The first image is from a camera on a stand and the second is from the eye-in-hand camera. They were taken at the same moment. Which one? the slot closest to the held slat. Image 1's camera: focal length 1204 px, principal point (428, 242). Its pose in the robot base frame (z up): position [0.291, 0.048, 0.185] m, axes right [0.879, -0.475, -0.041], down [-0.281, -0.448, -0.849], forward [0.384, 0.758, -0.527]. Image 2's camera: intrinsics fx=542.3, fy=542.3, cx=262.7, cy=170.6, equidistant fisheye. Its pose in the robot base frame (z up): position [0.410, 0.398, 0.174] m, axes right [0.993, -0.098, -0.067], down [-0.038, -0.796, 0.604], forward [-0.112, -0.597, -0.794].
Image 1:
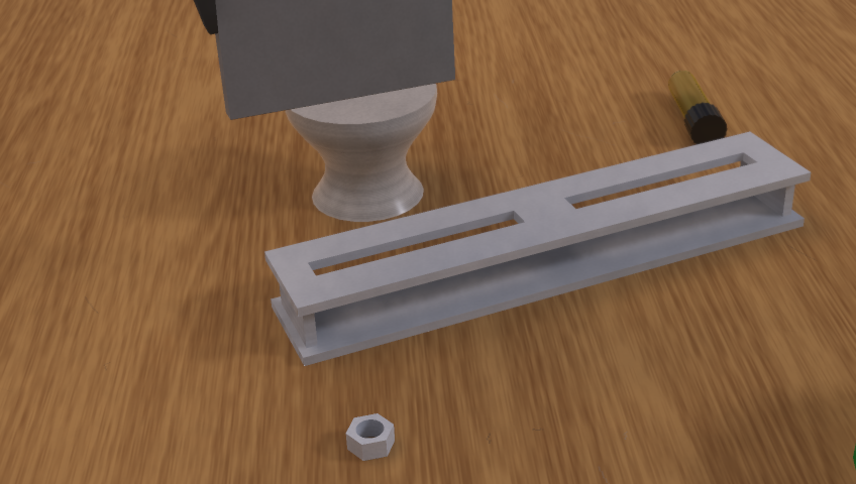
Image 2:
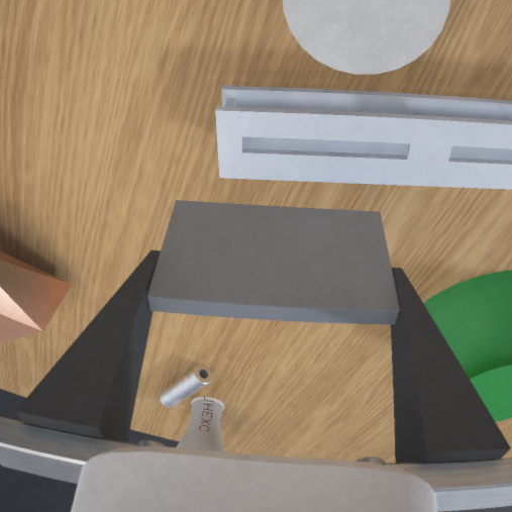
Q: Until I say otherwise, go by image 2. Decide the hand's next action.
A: Tilt the held slat's back end 4 degrees further from the camera, pivoting on its leading end. Move the held slat 14.9 mm to the right and 7.3 mm further from the camera. Then slide it straight in.

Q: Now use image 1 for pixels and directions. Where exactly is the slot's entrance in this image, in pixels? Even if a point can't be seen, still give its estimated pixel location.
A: (418, 242)

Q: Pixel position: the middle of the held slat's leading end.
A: (343, 96)

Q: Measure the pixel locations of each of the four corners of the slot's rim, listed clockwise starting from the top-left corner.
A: (307, 262), (513, 210), (525, 222), (315, 275)

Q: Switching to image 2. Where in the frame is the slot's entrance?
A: (326, 148)

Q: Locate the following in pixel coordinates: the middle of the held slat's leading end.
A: (277, 213)

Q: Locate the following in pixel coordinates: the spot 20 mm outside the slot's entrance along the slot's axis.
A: (327, 183)

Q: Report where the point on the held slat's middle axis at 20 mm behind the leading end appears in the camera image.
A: (275, 261)

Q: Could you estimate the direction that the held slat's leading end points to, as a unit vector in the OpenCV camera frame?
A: [0.05, -0.54, 0.84]

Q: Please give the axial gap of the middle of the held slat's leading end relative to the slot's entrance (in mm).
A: 42.6 mm

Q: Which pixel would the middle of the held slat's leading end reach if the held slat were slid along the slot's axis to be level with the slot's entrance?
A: (283, 130)

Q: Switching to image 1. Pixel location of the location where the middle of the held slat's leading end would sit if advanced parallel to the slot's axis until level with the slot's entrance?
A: (355, 243)
